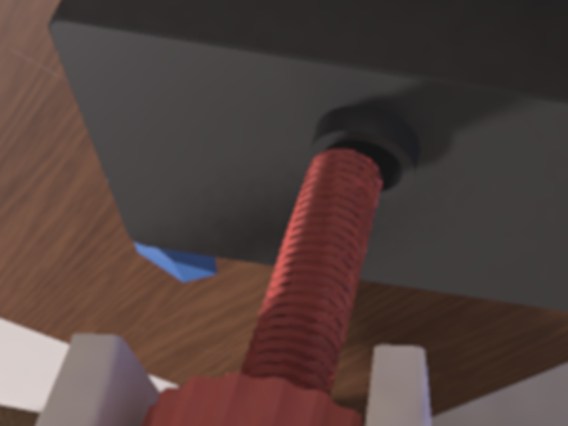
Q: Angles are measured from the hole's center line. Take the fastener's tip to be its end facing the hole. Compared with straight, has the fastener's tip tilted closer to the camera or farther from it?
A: Farther from the camera.

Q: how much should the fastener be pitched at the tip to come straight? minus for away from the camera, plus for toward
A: +11°

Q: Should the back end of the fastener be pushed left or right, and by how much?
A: Right, 2°

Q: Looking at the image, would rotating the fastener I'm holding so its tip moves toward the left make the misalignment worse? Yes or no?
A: No

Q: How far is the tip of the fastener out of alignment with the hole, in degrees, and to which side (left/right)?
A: 2 degrees, right

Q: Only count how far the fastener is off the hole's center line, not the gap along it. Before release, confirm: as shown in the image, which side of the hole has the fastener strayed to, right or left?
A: Left

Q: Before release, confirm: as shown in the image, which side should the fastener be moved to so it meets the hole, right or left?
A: Right

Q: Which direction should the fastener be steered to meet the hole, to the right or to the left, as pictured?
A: It should be steered to the right.
